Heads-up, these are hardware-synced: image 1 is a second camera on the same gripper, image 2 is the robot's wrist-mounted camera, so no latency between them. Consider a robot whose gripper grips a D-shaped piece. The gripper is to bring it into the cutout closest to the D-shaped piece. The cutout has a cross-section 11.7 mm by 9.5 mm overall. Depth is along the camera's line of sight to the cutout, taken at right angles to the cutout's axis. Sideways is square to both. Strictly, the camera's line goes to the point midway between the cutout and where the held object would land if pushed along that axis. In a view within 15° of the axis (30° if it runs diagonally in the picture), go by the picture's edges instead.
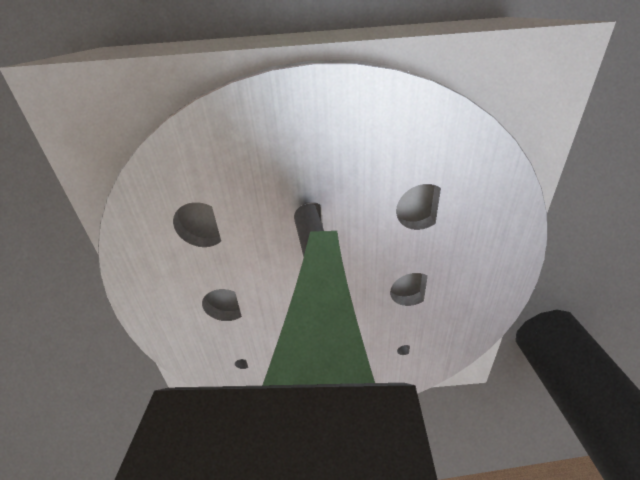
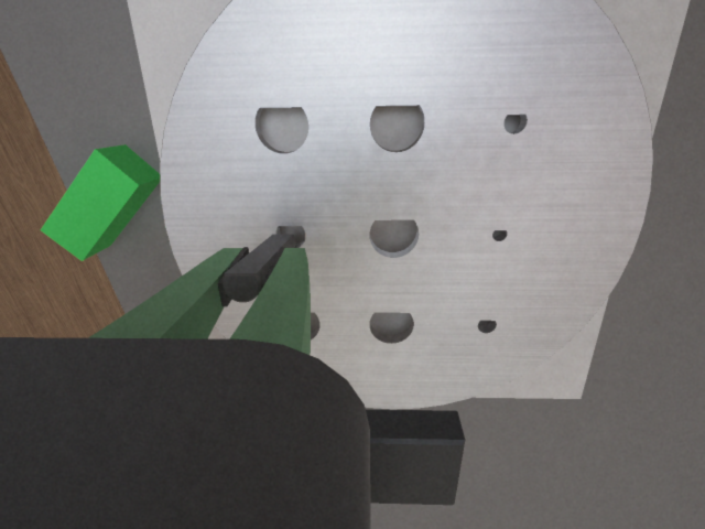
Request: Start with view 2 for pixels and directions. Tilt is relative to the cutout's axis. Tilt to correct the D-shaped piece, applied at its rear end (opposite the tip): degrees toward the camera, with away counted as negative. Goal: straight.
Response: -7°

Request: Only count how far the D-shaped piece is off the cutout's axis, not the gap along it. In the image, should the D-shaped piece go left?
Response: No

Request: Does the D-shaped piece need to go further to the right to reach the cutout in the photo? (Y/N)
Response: Y

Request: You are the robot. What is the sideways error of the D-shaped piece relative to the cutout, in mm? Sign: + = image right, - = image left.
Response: -1 mm

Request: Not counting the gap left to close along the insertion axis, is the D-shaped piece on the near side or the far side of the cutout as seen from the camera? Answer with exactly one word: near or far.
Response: far

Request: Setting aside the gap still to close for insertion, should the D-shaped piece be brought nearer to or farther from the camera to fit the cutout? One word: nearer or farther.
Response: nearer

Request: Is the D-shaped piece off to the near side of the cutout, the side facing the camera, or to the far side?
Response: far
